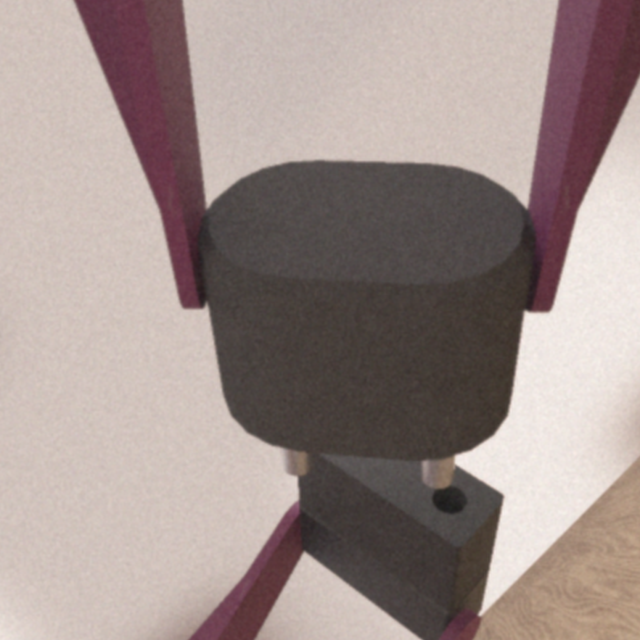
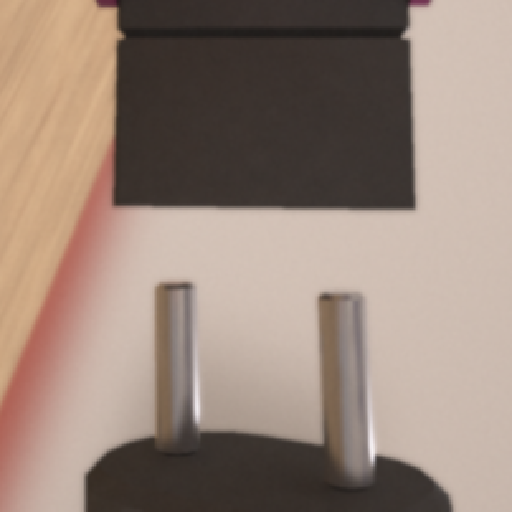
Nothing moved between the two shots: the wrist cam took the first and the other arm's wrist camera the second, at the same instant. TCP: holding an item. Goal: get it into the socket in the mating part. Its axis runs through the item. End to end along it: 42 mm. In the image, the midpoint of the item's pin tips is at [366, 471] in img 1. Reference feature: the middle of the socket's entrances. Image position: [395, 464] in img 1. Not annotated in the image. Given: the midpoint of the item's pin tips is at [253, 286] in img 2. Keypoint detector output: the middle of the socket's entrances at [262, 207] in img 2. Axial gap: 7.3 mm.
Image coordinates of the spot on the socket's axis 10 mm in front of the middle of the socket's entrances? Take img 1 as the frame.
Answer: [398, 420]
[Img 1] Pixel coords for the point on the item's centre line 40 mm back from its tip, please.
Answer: [363, 235]
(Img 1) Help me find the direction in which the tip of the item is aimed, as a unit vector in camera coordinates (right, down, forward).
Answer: [0.08, 0.72, 0.69]
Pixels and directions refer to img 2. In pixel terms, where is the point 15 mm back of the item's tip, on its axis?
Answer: [257, 453]
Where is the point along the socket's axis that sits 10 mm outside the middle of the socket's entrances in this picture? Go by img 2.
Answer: [262, 306]
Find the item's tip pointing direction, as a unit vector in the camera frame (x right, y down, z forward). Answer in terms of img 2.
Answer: [-0.02, -0.98, 0.18]
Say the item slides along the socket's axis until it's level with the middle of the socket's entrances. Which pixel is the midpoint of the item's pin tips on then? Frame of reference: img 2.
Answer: [252, 209]
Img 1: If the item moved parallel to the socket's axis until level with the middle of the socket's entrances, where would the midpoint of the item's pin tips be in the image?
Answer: [365, 503]
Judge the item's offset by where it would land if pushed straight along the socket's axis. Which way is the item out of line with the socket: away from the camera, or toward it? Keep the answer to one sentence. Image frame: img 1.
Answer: It is out of line toward the camera.
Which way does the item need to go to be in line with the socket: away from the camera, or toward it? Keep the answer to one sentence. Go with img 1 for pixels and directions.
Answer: It needs to go away from the camera.
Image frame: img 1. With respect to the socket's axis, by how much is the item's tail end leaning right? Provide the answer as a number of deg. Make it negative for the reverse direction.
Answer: -1.3
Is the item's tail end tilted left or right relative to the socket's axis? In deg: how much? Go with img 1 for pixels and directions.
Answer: Left, 1.3°
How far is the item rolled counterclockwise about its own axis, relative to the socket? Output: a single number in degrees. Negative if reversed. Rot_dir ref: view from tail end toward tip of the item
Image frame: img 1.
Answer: 33.2
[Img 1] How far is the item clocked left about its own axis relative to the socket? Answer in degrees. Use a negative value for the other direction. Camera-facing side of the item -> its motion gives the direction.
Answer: -33.2
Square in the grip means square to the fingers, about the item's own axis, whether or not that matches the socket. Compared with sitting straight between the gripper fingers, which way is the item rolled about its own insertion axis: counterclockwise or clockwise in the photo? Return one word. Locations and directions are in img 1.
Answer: clockwise
